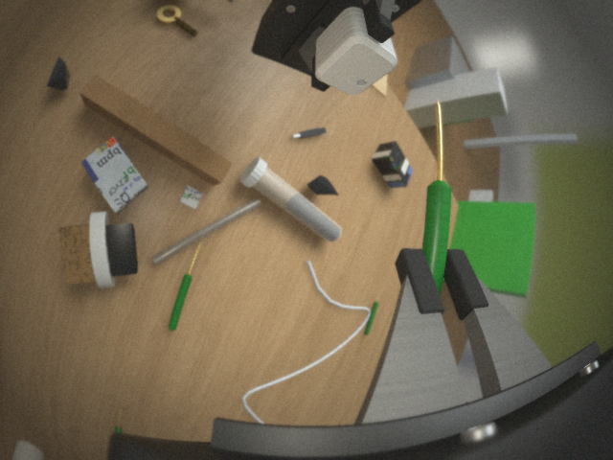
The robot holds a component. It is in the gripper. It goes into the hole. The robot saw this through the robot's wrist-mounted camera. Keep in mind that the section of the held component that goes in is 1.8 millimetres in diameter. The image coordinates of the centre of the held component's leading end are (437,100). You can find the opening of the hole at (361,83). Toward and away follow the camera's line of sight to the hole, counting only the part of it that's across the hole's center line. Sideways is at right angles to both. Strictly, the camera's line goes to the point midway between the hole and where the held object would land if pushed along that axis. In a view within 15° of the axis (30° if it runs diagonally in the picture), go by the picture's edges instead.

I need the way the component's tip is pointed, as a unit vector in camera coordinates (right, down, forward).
[0.12, -0.99, 0.01]

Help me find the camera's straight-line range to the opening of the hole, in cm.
10.9 cm

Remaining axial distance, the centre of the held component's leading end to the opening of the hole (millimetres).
17.5 mm

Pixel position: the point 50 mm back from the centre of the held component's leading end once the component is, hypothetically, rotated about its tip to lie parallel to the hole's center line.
(461,243)

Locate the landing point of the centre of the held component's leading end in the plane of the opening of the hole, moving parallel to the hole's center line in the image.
(426,67)

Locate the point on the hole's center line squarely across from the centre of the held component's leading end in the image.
(364,114)

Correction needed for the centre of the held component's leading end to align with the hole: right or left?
Left

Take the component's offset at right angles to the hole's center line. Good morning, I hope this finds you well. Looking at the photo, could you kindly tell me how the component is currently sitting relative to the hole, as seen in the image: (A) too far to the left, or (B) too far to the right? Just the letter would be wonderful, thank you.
B

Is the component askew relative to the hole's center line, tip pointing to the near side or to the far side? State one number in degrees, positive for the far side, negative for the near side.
-7

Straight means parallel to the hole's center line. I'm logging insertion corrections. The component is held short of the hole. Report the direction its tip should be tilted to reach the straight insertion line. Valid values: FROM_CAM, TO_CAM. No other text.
FROM_CAM

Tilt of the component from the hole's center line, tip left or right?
Right

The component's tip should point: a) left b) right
a

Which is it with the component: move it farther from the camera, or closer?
Move it farther from the camera, 3.6 mm.

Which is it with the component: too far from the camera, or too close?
Too close to the camera, 3.6 mm.
